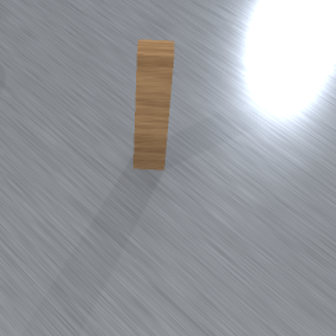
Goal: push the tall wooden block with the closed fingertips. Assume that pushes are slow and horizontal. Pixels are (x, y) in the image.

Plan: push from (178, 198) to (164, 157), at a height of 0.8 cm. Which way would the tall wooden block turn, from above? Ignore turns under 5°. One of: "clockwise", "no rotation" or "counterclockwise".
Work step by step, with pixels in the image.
In the image, it goes mostly up.
The center of mass is at (152, 109). Projected to the push's height, it's at (149, 152).
The push's line passes right of the center of mass.
Pushing up, right of the center of mass, turns it counterclockwise.
Answer: counterclockwise
